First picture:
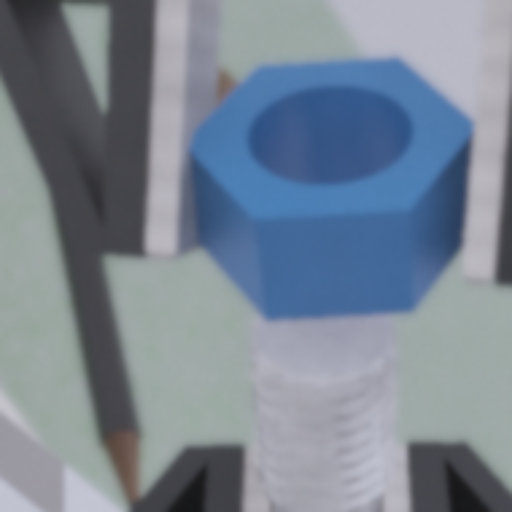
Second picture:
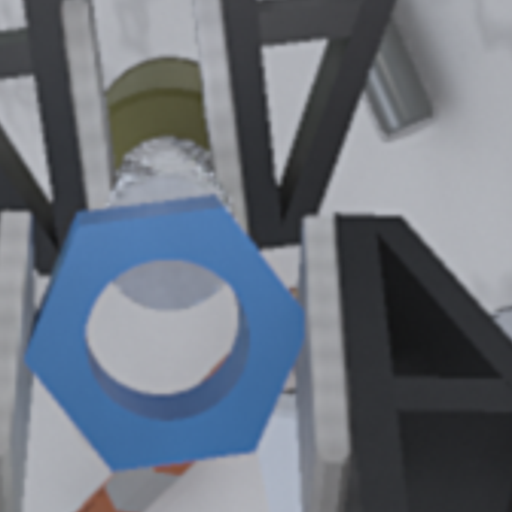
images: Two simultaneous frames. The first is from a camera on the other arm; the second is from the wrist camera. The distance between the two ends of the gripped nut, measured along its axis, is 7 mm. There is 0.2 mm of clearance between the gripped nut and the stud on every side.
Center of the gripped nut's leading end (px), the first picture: (338, 240)
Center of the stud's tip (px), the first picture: (323, 331)
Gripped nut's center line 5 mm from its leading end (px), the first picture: (332, 163)
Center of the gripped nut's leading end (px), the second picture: (161, 318)
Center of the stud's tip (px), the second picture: (168, 243)
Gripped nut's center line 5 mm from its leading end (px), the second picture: (166, 334)
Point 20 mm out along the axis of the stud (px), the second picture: (168, 301)
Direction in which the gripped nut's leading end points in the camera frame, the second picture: [-0.06, -0.16, 0.99]
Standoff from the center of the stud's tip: 3 mm
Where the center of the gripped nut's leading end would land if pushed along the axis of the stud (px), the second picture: (161, 309)
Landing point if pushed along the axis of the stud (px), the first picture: (338, 285)
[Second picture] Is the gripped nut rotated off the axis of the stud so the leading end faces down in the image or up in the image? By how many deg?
0 degrees
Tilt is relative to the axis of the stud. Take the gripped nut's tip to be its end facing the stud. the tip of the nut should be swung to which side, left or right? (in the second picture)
right
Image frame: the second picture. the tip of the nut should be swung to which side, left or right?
right
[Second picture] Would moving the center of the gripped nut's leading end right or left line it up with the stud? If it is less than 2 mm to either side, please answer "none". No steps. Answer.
none
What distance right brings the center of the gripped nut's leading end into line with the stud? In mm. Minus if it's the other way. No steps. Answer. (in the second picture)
0
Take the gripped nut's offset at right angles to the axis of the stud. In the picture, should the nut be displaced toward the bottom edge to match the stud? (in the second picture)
No
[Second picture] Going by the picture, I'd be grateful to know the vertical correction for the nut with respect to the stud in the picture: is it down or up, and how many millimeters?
Up, 4 mm
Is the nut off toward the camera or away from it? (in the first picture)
away
